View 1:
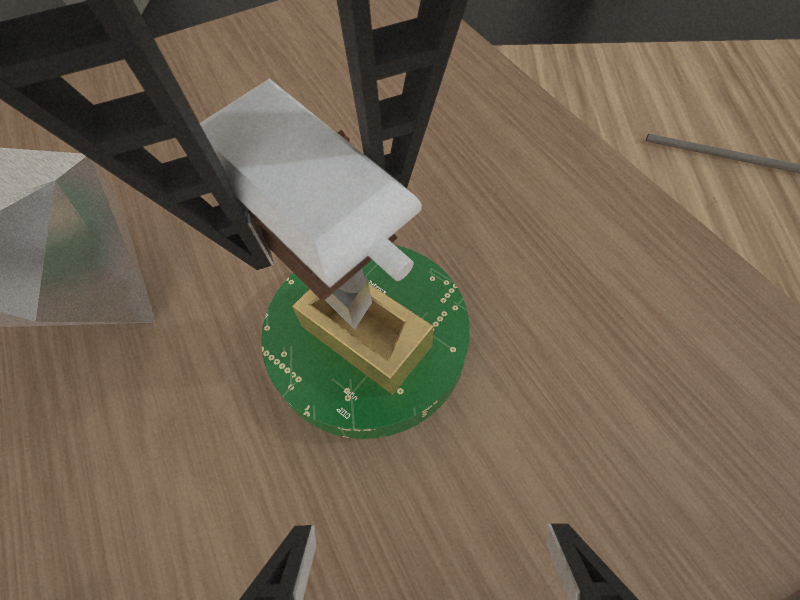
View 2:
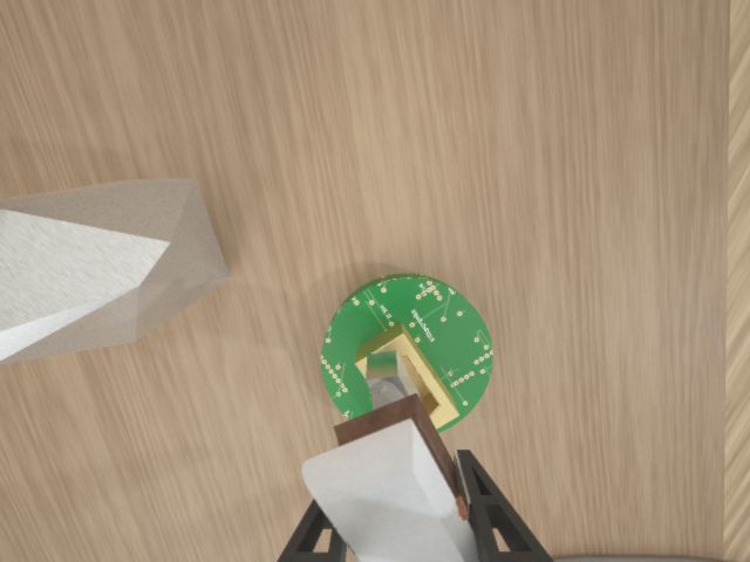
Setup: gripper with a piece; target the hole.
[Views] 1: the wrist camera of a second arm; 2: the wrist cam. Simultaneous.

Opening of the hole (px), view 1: (361,315)
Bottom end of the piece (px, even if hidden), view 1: (337,291)
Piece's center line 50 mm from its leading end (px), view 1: (302,190)
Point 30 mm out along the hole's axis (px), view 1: (348,259)
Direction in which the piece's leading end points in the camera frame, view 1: [0.02, 0.41, 0.91]
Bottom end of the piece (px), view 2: (396,377)
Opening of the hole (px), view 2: (408,390)
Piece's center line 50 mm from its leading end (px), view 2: (405,504)
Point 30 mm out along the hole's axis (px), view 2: (418,442)
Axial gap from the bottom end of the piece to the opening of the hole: 4.8 mm
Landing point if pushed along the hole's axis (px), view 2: (395,371)
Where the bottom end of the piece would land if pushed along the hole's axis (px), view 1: (339,299)
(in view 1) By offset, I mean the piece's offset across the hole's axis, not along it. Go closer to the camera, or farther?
Closer.
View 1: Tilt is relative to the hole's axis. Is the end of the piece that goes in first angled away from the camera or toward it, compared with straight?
away
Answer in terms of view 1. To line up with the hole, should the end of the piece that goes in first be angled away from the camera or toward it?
toward
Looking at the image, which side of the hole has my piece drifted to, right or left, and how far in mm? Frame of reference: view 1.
Left, 5.3 mm
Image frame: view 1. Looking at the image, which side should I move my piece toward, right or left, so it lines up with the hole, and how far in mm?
Right, 5.3 mm
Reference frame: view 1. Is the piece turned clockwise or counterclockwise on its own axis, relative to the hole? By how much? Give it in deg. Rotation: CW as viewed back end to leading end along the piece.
Clockwise, 7.6°
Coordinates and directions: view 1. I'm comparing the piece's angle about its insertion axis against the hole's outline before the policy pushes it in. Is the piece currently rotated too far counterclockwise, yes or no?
No.
